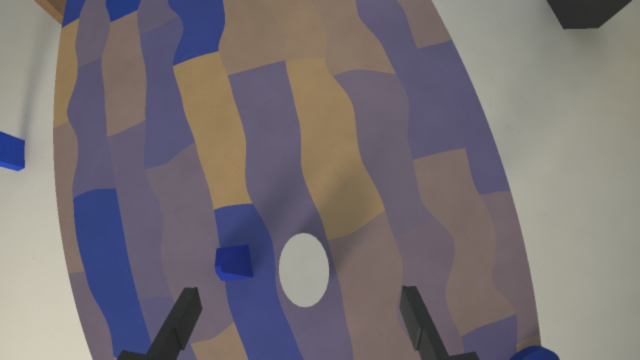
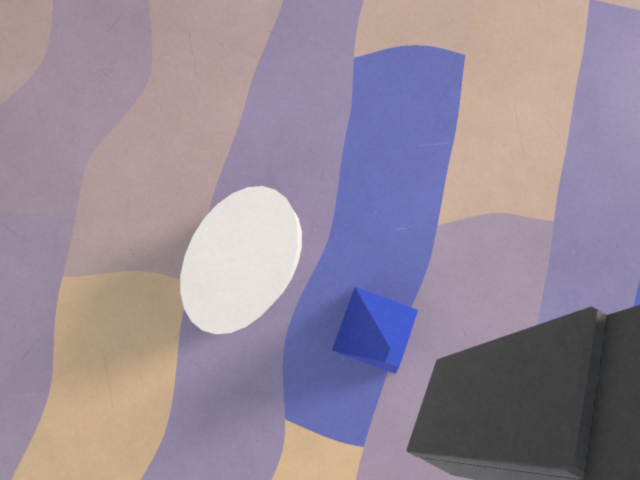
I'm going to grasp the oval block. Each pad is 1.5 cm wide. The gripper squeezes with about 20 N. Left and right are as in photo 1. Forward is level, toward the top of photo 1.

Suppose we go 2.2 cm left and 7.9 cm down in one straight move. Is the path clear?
Yes
